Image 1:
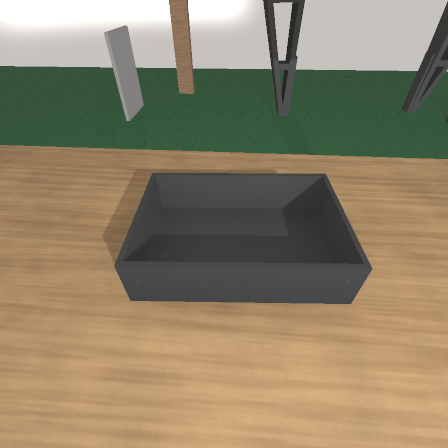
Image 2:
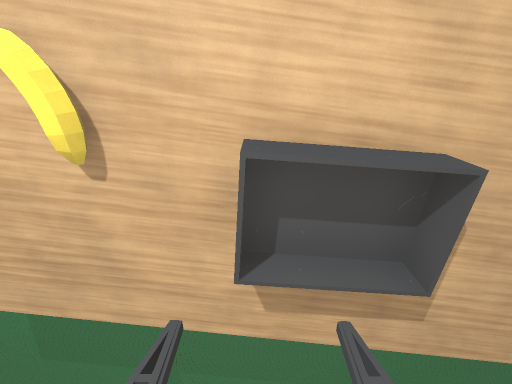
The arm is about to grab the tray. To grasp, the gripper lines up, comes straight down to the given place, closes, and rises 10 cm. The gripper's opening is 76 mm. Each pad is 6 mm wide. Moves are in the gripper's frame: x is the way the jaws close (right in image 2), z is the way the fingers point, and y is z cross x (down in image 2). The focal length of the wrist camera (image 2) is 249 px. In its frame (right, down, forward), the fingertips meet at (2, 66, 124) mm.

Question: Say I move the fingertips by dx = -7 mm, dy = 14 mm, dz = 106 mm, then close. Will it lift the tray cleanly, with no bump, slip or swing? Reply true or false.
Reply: true

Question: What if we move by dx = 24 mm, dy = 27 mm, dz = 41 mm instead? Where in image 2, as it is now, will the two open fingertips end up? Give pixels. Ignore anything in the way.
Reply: (239, 300) and (350, 300)

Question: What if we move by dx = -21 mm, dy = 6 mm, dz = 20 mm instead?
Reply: (157, 299) and (288, 300)
